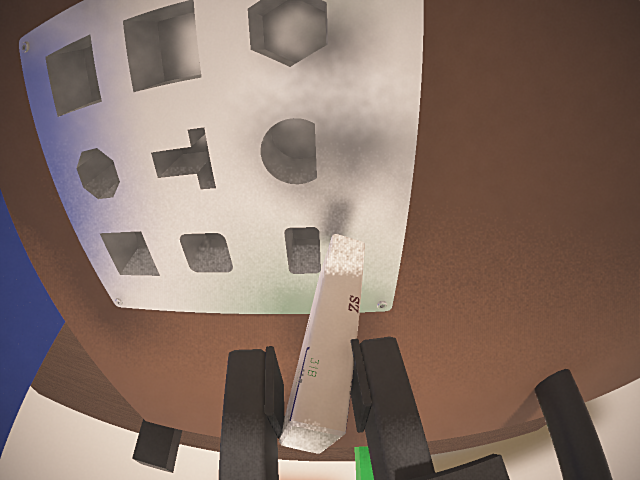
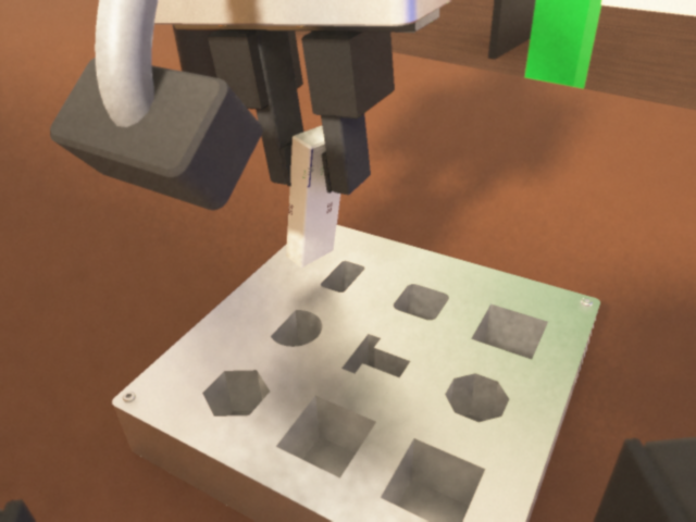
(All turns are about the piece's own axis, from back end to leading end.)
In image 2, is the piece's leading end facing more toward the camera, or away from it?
away
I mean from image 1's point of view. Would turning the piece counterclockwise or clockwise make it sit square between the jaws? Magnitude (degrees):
counterclockwise, 15.0 deg
